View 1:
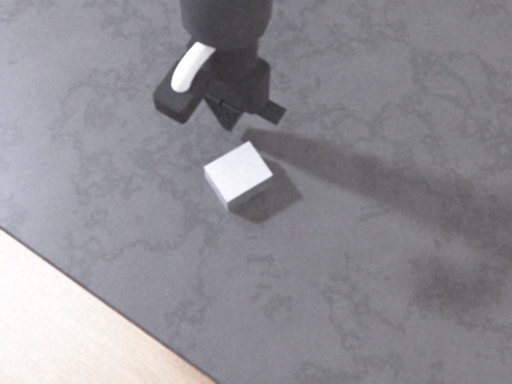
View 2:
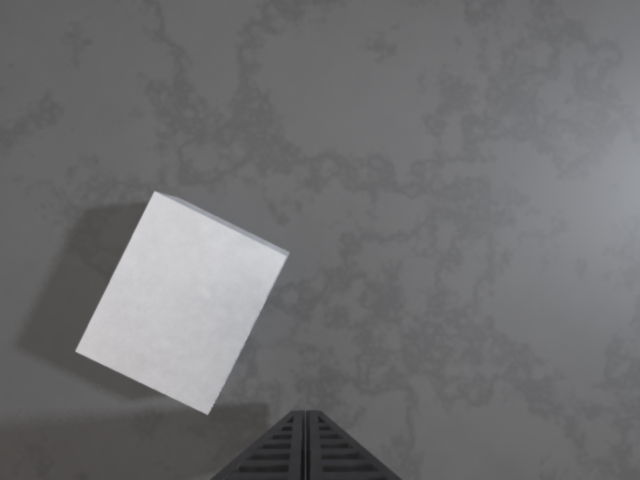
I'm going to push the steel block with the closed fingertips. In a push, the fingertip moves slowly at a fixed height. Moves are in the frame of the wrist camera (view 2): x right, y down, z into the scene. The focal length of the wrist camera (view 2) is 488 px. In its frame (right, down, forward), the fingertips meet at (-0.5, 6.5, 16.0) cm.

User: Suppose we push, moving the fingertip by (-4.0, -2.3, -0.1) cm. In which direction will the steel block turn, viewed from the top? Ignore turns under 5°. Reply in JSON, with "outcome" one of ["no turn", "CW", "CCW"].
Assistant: {"outcome": "CW"}

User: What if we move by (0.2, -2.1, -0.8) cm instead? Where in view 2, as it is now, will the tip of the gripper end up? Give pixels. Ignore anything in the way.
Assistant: (312, 378)
